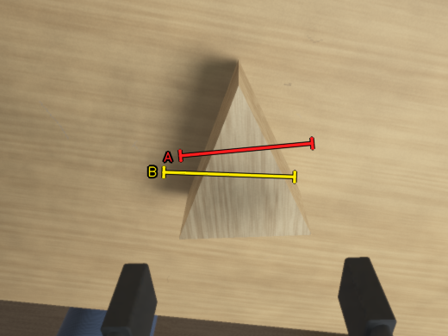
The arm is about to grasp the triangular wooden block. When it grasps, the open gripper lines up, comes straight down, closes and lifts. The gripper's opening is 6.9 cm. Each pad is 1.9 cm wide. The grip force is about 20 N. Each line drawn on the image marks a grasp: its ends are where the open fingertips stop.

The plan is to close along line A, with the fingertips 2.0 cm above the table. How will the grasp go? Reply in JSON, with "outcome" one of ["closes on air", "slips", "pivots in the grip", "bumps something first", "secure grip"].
{"outcome": "secure grip"}
